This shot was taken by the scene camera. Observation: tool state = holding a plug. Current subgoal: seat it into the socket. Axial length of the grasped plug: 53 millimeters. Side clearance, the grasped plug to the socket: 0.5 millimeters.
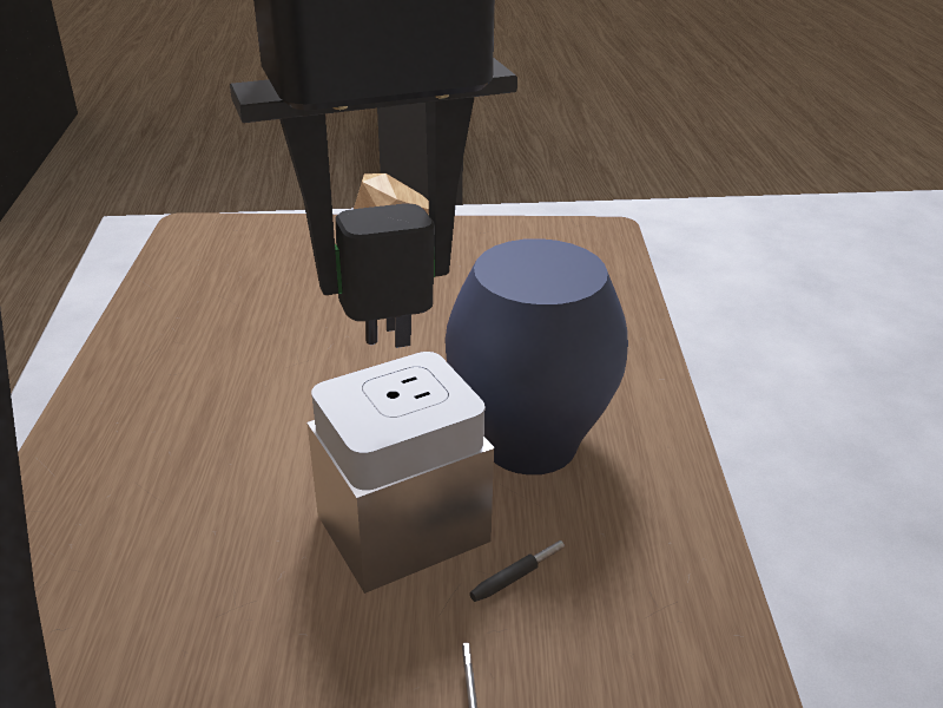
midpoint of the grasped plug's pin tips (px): (385, 340)
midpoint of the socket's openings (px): (405, 391)
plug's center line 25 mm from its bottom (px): (385, 285)
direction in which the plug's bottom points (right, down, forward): [-0.04, 0.84, 0.55]
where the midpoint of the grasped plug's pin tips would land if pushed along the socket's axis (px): (389, 412)
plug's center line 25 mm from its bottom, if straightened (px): (383, 286)
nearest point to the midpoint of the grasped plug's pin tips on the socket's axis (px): (402, 320)

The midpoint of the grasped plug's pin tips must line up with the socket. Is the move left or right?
right

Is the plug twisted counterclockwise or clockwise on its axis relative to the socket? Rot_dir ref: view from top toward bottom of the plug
clockwise

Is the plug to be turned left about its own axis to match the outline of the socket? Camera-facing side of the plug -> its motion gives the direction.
no

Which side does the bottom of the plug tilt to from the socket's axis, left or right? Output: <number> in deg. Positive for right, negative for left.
-2

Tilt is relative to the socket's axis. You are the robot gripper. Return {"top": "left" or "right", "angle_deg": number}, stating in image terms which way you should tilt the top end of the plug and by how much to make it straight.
{"top": "left", "angle_deg": 2}

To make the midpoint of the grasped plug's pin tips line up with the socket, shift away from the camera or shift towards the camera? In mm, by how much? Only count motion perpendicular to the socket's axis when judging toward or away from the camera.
14.5 mm away

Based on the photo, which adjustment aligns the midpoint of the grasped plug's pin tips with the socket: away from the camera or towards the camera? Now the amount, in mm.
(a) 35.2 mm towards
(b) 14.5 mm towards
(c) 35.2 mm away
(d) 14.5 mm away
d
